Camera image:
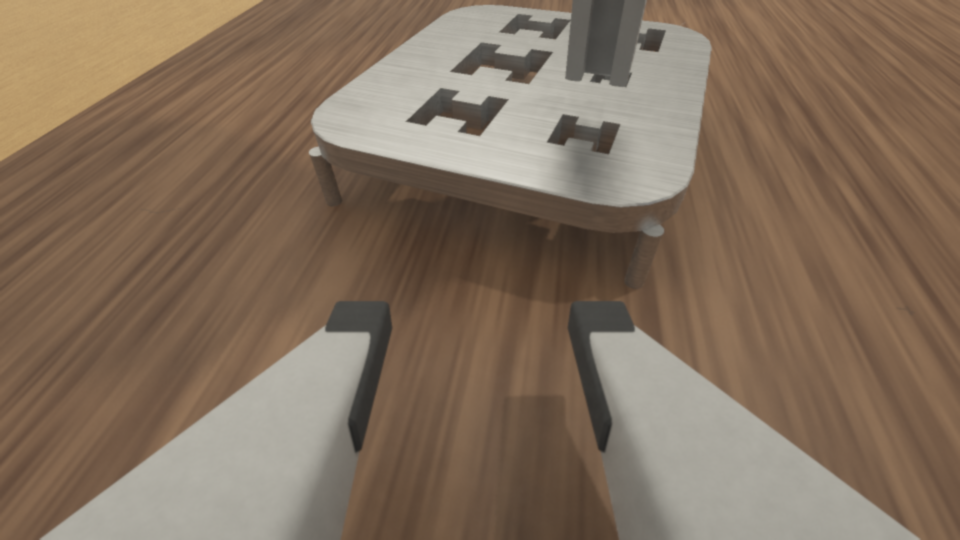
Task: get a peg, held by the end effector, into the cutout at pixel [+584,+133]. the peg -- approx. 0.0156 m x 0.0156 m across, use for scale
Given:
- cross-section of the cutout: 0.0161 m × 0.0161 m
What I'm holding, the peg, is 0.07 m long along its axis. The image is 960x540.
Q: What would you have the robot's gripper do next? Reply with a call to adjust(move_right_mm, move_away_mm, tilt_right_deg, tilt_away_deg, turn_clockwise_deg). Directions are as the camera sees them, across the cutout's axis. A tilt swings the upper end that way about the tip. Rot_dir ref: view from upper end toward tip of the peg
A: adjust(-1.2, -14.9, 1, 9, 3)
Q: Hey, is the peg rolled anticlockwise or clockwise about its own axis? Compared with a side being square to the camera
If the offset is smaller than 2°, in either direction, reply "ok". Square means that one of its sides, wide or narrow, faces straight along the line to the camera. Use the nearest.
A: Clockwise
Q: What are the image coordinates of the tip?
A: [600, 69]
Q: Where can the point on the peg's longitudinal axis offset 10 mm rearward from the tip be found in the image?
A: [606, 31]
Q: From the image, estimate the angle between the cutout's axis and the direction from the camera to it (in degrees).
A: 61°
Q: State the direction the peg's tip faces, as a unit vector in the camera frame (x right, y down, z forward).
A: [0.07, 0.57, 0.82]
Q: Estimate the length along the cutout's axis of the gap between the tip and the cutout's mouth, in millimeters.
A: 10.6 mm
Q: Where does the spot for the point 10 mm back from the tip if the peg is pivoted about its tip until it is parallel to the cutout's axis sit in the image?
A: [607, 28]
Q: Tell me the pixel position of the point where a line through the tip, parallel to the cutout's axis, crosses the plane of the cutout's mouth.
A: [593, 107]
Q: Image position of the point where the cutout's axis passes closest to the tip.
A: [590, 93]
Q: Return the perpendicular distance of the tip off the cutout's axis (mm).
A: 15.0 mm
